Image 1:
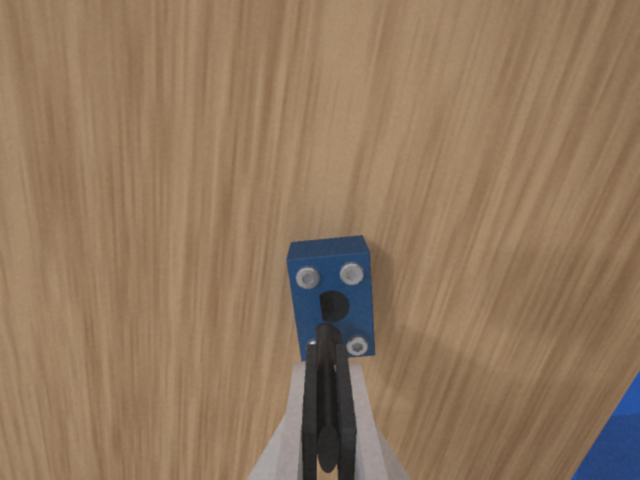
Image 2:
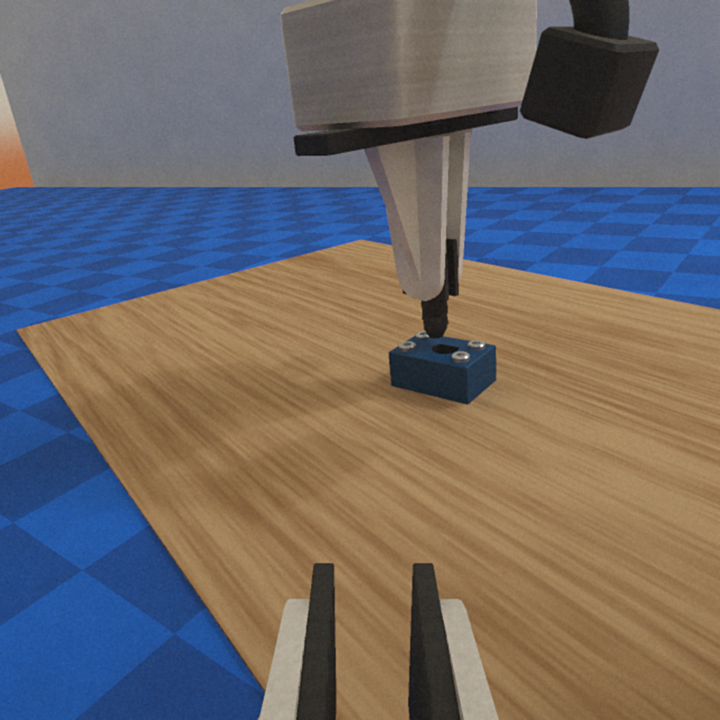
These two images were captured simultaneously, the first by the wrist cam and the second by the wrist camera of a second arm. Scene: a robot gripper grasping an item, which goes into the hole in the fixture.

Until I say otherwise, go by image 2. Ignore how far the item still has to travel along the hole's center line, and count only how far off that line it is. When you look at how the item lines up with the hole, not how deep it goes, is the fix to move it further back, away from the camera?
No

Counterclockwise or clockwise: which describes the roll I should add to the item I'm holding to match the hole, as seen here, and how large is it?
Counterclockwise, 6°.

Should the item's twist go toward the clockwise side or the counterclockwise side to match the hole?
counterclockwise
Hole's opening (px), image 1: (331, 306)
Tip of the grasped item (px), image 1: (325, 331)
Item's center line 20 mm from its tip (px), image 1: (326, 385)
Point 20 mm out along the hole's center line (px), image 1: (335, 353)
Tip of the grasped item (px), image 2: (435, 335)
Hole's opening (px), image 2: (445, 348)
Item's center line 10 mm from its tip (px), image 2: (434, 311)
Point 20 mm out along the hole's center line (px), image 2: (442, 299)
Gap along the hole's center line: 3.5 mm
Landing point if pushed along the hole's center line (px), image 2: (436, 343)
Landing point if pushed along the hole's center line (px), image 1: (324, 324)
